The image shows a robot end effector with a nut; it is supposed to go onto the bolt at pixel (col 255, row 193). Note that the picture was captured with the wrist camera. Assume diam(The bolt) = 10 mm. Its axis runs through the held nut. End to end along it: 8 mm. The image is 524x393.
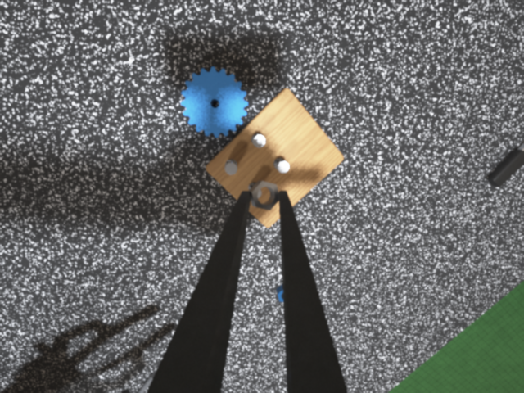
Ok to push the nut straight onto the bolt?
No. Swing the nut's tail end 14° to the left and 7° away from the viewer, pivoting on its leading end. Move the nut 3.8 mm to the left and 10.5 mm away from the viewer. Then guide it straight on.
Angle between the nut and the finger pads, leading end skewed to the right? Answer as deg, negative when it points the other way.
-20
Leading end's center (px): (262, 194)
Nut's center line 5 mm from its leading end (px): (264, 195)
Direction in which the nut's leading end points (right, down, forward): [-0.30, -0.09, 0.95]
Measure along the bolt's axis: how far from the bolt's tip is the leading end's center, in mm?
Unclear from this far: probably 38 to 59 mm. A closer look would help.
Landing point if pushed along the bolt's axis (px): (255, 179)
